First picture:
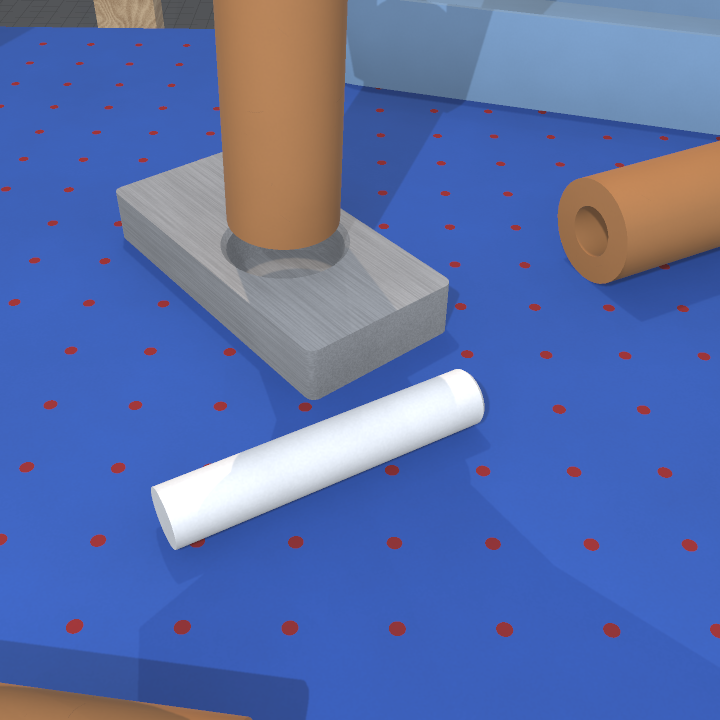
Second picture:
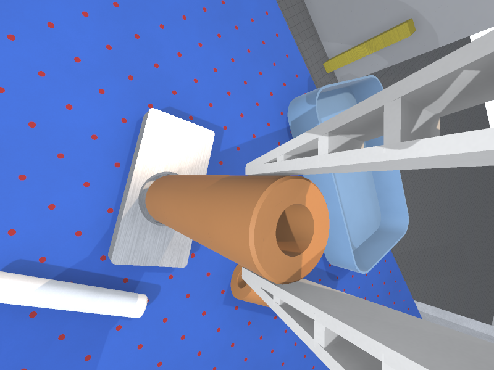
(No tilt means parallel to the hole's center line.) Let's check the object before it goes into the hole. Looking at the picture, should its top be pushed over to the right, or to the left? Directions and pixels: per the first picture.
Left
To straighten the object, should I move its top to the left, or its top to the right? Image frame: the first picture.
Top to the left
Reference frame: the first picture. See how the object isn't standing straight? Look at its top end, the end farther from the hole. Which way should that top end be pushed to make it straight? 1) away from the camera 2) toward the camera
1
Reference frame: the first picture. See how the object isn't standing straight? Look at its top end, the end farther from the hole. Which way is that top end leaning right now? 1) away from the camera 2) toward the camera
2
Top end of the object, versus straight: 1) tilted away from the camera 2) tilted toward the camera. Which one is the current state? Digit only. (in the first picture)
2
